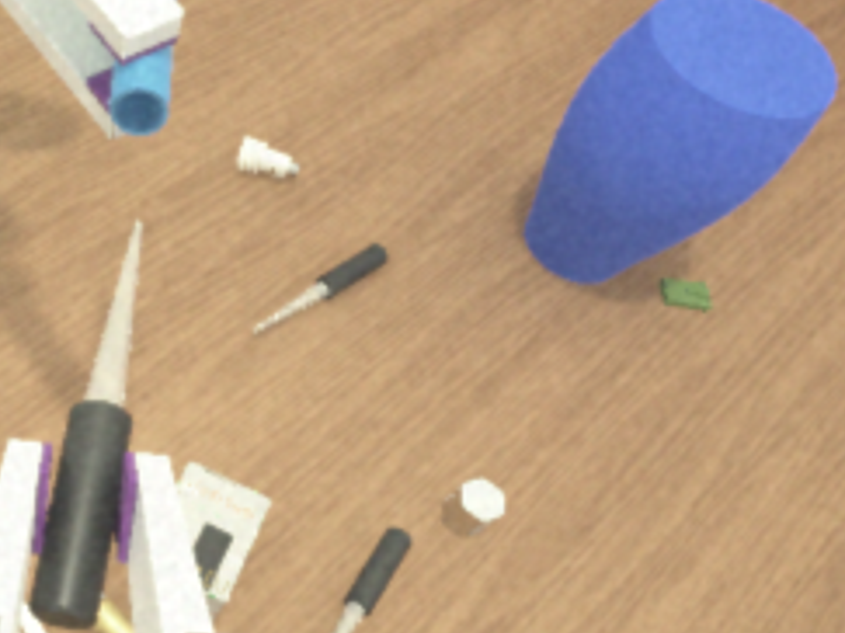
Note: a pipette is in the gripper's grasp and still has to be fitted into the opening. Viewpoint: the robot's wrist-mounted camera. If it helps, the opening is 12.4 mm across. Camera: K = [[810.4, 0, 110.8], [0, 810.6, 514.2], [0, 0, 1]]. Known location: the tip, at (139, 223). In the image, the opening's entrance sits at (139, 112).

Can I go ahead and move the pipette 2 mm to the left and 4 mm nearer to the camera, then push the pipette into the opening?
No. That move goes the wrong way. Tilt the pipette's back end 6 degrees to the right, pivoting on its tip. Shift the pipette 2 mm to the left and 4 mm further from the camera. Then guide it straight in.

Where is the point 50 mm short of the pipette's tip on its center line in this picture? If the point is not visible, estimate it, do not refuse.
(102, 410)

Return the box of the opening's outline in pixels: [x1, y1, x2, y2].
[114, 92, 163, 132]

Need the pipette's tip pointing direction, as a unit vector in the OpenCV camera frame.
[0.17, -0.91, 0.37]

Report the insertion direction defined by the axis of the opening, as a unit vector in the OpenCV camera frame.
[0.07, -0.94, 0.35]

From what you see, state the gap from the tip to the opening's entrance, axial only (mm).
38 mm

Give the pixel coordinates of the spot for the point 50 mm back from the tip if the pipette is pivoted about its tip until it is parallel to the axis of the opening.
(125, 416)

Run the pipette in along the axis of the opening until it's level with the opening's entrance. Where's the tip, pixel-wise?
(148, 100)
